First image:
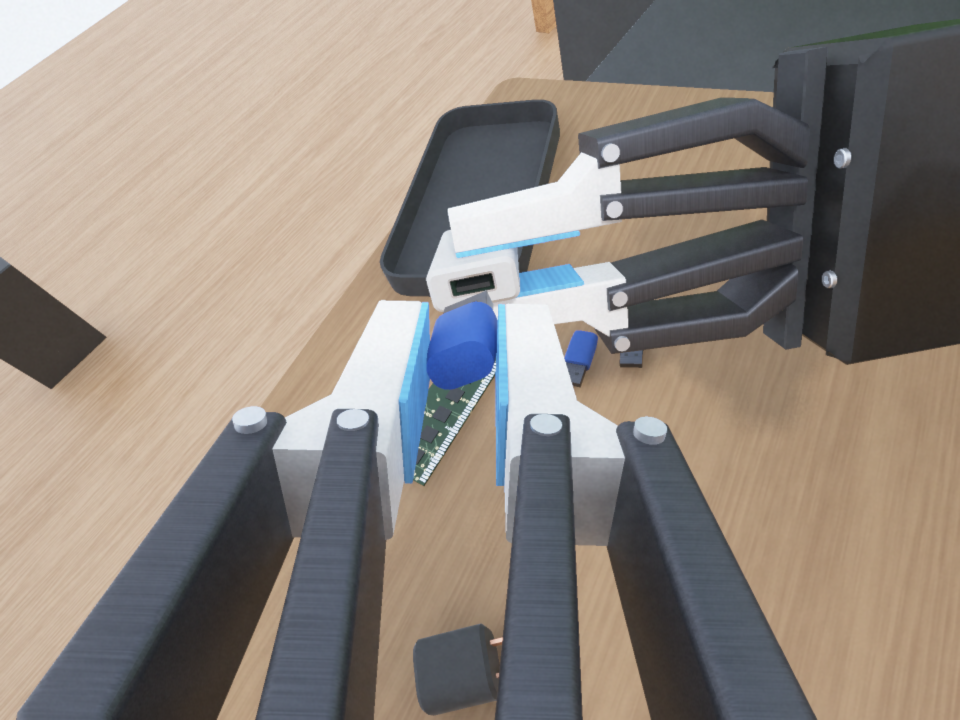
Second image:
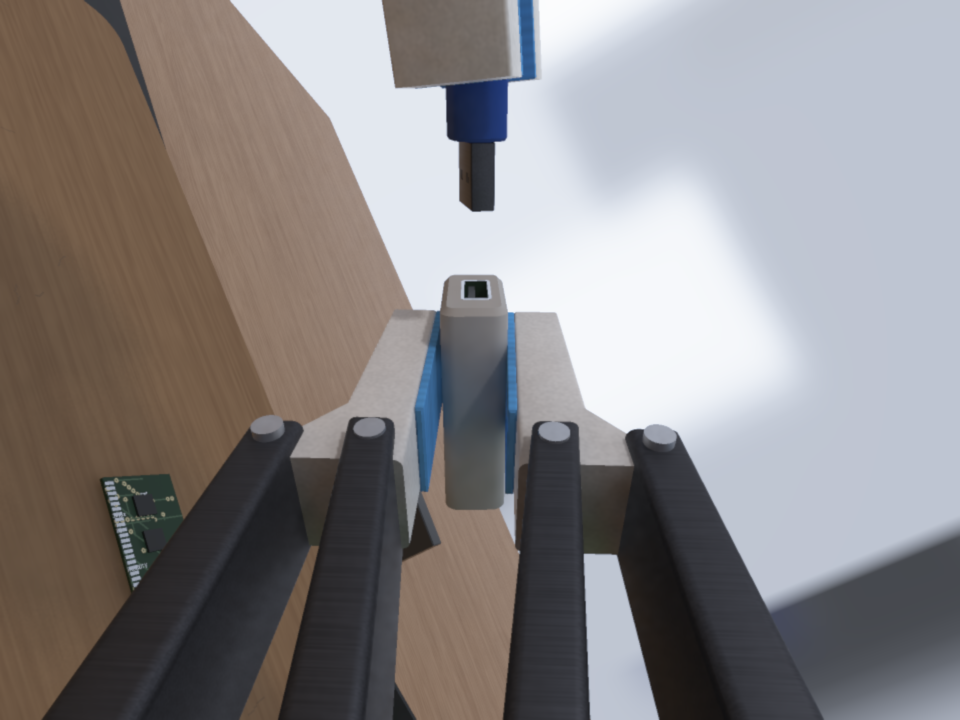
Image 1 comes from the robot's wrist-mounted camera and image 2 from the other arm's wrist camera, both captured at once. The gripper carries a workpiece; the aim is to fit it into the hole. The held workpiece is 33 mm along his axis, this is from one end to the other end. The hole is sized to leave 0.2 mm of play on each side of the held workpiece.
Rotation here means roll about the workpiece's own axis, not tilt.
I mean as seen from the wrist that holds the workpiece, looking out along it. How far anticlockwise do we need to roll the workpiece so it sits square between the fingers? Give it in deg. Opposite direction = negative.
-25
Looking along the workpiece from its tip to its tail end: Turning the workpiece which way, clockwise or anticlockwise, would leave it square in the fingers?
anticlockwise
